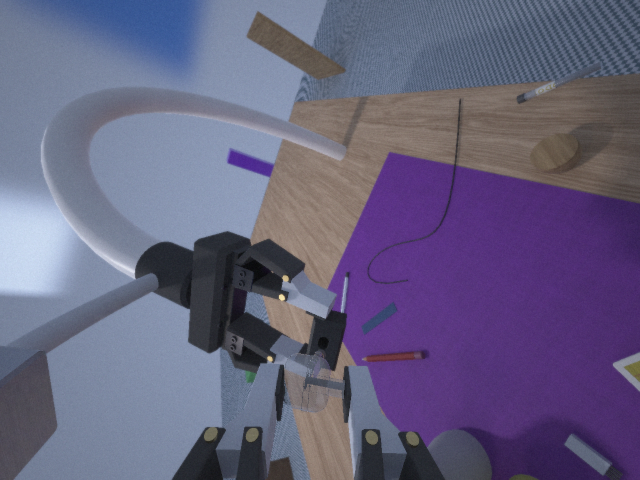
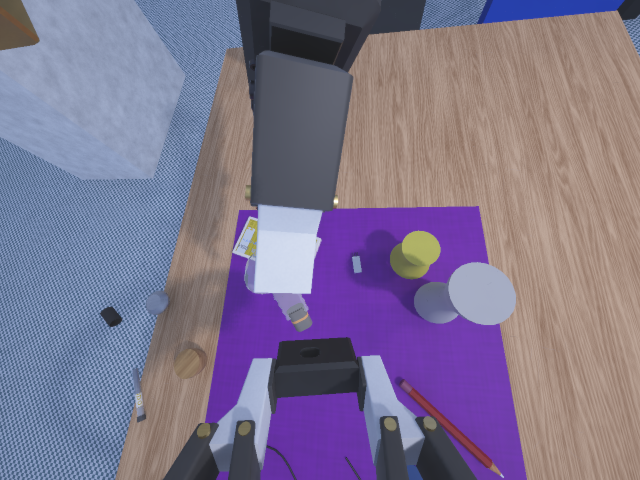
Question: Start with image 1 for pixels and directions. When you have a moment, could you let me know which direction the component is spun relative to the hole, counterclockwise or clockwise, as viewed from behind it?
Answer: Counterclockwise
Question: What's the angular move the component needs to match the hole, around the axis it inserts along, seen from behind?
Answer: 9 degrees clockwise
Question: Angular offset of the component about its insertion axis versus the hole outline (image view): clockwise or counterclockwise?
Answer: counterclockwise
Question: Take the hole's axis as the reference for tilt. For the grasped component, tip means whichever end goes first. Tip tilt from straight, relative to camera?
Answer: 22° away from the camera.
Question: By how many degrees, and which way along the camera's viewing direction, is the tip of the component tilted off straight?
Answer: 22° away from the camera
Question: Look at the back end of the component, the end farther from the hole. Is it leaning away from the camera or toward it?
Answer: Toward it
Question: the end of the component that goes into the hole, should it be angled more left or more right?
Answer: left
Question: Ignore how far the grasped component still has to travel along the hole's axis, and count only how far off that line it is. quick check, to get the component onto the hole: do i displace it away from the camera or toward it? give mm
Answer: away from the camera, 2.5 mm
